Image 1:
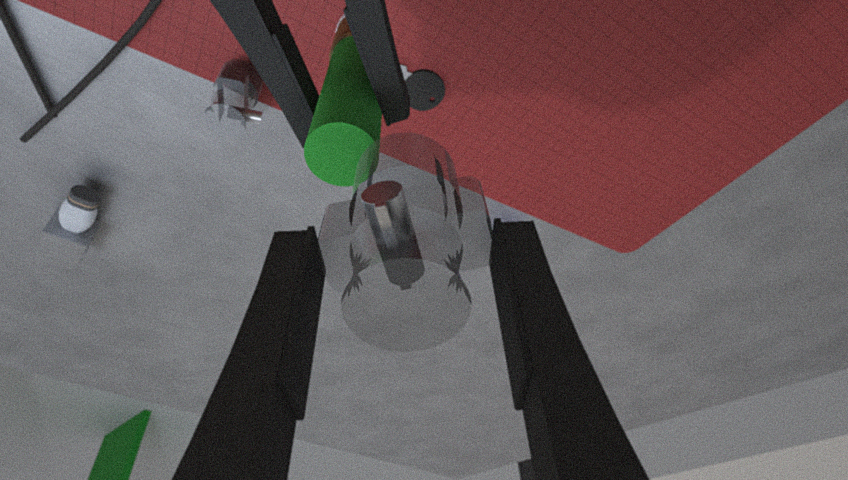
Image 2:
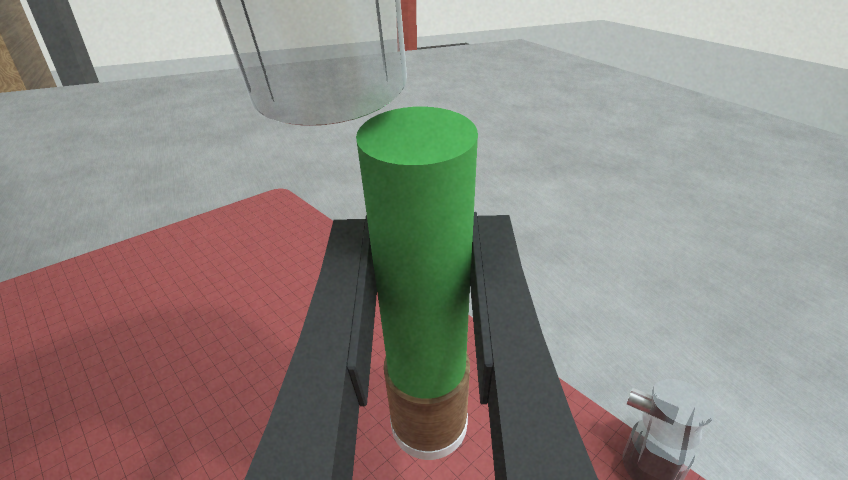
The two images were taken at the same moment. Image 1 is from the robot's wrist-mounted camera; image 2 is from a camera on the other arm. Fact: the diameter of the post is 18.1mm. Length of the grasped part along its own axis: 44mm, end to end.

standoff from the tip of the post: 4.4 mm
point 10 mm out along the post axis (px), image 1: [337, 179]

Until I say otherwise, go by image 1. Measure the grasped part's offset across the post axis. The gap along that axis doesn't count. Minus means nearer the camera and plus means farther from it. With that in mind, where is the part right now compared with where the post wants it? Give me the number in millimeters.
+1.7 mm
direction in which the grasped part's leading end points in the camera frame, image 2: [0.05, 0.70, 0.72]

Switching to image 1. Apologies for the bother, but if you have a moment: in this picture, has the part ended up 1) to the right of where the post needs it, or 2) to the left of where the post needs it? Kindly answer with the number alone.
1

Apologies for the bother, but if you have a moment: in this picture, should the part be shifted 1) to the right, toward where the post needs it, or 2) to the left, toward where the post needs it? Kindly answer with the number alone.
2
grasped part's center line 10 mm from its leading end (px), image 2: [315, 18]
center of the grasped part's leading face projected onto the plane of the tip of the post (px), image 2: [333, 110]

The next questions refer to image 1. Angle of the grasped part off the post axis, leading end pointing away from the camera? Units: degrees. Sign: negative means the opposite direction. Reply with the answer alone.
5

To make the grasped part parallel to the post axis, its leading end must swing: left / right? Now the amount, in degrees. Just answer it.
1° left

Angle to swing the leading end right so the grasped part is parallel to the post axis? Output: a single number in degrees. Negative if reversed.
-1
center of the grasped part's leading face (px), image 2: [329, 83]
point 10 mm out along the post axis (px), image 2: [414, 66]
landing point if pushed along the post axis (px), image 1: [405, 168]
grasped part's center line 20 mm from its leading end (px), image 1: [406, 225]
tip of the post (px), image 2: [416, 132]
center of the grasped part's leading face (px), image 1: [406, 178]
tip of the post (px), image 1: [341, 156]
